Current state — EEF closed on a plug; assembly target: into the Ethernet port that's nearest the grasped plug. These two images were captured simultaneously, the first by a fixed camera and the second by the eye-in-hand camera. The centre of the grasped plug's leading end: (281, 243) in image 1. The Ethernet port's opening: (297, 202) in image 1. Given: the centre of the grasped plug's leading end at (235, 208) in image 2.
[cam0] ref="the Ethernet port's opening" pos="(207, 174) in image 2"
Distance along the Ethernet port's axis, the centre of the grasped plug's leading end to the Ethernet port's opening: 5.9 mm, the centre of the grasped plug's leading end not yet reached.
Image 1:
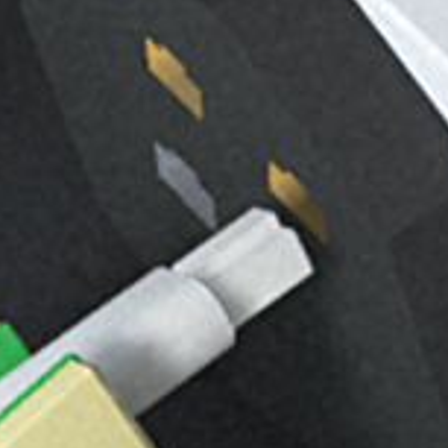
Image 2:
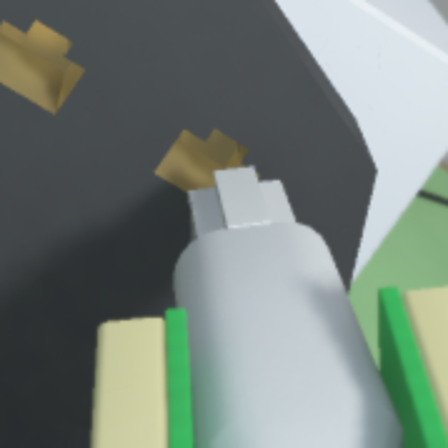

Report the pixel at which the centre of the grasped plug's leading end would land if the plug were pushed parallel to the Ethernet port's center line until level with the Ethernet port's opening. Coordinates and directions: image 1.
(315, 219)
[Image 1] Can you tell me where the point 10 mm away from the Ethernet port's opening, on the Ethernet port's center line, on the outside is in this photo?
(240, 242)
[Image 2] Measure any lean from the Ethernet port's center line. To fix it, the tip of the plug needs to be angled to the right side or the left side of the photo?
It needs to be angled to the right side.
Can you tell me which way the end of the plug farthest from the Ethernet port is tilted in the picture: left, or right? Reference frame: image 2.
Right
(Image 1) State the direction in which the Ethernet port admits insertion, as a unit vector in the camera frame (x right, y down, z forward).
[0.77, -0.52, 0.38]
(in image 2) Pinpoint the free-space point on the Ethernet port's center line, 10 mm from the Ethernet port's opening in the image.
(210, 211)
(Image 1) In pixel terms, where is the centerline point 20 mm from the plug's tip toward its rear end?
(168, 325)
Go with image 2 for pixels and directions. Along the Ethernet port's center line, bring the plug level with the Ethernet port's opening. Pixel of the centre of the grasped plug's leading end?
(233, 187)
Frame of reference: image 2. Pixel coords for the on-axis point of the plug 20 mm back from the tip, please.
(258, 293)
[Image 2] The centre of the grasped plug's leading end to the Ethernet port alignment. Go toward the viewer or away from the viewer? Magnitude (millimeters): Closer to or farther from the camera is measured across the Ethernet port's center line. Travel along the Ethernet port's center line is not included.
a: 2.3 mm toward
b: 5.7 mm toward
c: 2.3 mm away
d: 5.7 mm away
a
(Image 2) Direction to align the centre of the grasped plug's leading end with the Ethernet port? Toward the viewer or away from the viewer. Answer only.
toward
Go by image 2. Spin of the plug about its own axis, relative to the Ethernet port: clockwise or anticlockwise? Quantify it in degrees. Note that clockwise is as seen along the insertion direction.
anticlockwise, 37°
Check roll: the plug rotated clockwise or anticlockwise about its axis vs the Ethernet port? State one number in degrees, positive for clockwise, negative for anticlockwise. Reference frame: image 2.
-37
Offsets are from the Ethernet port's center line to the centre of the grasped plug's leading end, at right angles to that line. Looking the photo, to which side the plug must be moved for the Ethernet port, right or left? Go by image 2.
Left
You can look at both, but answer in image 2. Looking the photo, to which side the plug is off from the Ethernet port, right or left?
Right
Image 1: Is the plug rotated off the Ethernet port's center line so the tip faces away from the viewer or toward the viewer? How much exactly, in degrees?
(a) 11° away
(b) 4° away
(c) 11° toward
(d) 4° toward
b
